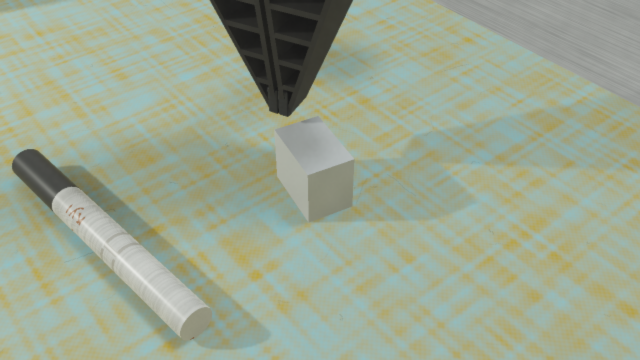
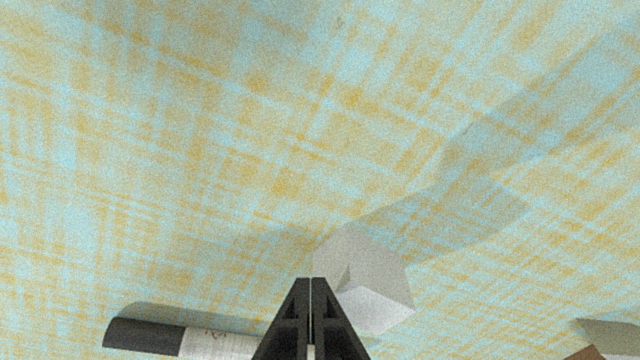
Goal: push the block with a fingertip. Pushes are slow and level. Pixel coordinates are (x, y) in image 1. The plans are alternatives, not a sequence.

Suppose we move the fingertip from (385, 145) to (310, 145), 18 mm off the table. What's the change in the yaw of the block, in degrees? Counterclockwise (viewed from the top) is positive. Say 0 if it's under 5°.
37

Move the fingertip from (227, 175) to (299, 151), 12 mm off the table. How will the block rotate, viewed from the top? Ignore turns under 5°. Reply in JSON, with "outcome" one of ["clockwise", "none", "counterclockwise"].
{"outcome": "clockwise"}

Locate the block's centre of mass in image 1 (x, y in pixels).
(313, 168)

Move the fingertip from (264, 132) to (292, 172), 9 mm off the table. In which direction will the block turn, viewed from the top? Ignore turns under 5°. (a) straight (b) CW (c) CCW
c

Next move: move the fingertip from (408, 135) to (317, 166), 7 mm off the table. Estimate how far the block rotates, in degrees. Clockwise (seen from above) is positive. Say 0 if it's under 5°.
-36

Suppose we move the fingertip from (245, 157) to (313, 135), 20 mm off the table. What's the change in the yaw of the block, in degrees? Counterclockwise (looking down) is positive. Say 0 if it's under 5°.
-62

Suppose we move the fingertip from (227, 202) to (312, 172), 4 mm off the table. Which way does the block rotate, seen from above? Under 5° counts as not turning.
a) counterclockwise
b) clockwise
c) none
b

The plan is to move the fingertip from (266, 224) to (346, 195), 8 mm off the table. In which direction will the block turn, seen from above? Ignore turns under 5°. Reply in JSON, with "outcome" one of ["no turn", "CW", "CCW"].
{"outcome": "CCW"}

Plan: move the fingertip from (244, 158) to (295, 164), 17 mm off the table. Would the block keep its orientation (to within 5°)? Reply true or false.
false

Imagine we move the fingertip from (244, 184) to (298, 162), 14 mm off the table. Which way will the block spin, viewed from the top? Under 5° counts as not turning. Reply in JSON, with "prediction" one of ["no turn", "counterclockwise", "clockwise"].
{"prediction": "clockwise"}

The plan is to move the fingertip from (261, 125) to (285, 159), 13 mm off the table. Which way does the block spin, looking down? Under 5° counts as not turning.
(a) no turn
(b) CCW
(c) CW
b

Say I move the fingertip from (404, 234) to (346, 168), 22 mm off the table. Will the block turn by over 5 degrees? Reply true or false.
true
